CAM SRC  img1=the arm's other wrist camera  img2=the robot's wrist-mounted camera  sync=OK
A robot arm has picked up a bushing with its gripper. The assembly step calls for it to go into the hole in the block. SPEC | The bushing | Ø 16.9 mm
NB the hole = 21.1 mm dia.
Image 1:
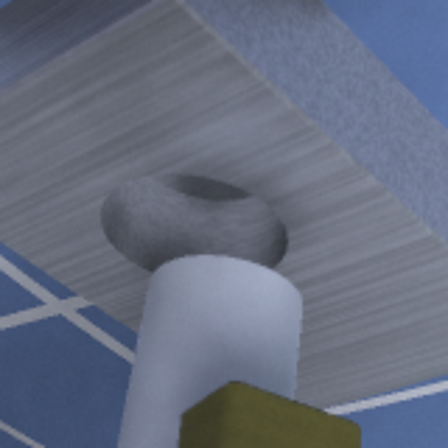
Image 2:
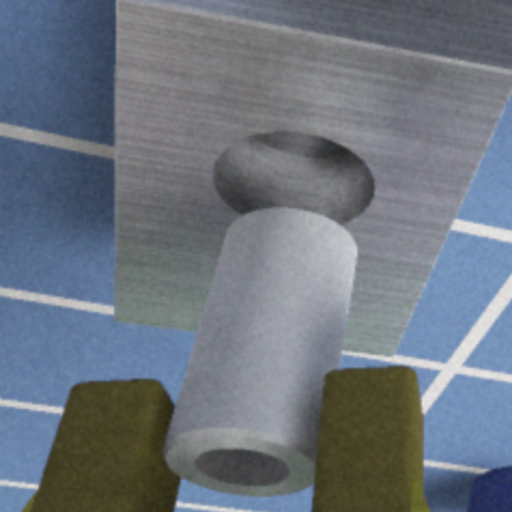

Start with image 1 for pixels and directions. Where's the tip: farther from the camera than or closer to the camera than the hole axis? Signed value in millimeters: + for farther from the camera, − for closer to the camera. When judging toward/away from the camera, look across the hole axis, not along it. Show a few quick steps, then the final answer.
Image 1: tip at (225, 297), hole at (193, 233)
Image 2: tip at (291, 246), hole at (294, 184)
Let g be the gap along the axis, d the offset away from image 1's camera, and s the offset to the right in image 1
s ≈ 4.6 mm
In image 1 it looks 6.2 mm out along the axis: 0.83 g + 0.56 d - 0.01 s = 6.2
In image 2 it looks 1.2 mm across the axis (right is positive): -0.75 d + 0.66 s = 1.2
Solving: g = 5.9 mm, d = 2.4 mm
=> +2.4
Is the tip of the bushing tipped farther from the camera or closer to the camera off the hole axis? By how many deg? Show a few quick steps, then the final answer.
If it were straight, the bushing would be seen about 59° from end-on
It's seen about 61° from end-on
Its back end leans 61 - 59 = 2° farther from the camera, so its tip points closer to the camera
=> closer, 2°
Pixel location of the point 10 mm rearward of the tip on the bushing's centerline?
(213, 378)
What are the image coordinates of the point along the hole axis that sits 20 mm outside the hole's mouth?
(167, 394)
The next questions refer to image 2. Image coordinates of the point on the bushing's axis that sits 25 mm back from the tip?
(245, 455)
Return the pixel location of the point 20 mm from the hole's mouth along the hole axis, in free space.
(266, 331)
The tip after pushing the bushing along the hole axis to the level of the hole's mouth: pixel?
(298, 208)
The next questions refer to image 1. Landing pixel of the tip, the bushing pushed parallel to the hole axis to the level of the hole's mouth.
(231, 252)
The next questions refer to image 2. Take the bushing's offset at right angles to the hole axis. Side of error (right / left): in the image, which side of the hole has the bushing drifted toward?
Right
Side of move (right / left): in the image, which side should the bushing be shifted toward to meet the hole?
Left
